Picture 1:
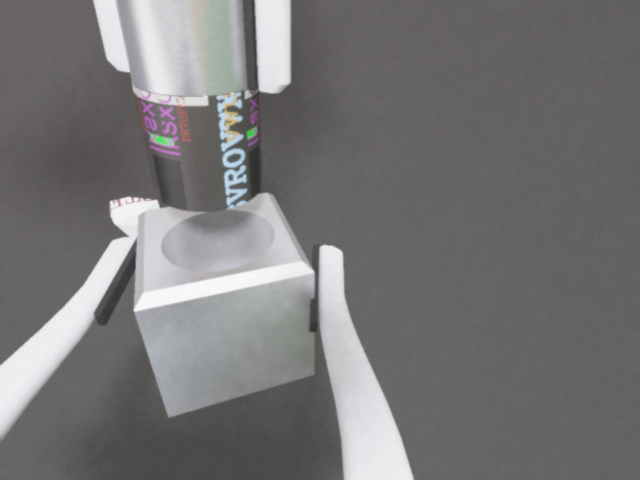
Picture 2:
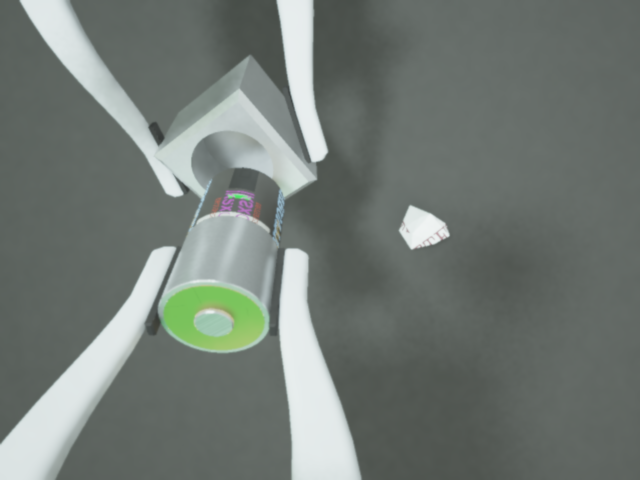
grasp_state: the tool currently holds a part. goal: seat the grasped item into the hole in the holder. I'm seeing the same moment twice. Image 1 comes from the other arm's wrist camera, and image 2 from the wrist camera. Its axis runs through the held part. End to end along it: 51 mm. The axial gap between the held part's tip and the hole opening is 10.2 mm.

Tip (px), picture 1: (210, 186)
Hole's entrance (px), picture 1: (219, 237)
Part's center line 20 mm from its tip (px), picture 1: (200, 106)
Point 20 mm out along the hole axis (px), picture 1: (208, 162)
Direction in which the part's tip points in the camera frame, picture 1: [-0.06, 0.83, 0.55]
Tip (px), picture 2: (245, 201)
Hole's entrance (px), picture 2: (232, 168)
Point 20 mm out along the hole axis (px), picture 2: (223, 201)
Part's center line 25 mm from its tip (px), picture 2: (232, 250)
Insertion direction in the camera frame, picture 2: [-0.06, -0.62, 0.78]
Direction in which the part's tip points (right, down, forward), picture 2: [-0.02, -0.62, 0.78]
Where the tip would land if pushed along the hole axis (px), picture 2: (248, 184)
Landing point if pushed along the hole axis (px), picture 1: (215, 221)

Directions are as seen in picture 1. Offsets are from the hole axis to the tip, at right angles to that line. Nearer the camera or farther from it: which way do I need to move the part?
Nearer the camera.

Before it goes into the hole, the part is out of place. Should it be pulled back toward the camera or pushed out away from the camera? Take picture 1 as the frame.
Pulled back

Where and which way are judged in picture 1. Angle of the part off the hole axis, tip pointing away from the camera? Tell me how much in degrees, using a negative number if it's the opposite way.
1

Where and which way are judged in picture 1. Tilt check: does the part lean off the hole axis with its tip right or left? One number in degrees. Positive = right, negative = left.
-2

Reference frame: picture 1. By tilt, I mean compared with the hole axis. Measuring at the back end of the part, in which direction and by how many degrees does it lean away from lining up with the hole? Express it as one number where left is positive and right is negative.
-2°

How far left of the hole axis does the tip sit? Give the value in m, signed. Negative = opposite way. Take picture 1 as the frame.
0.0004

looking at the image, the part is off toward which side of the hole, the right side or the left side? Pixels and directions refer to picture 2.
the right side

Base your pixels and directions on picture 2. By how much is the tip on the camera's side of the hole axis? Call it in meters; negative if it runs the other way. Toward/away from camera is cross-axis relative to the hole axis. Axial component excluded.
-0.0049

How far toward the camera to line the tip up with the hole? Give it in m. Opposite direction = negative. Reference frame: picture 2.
0.0049
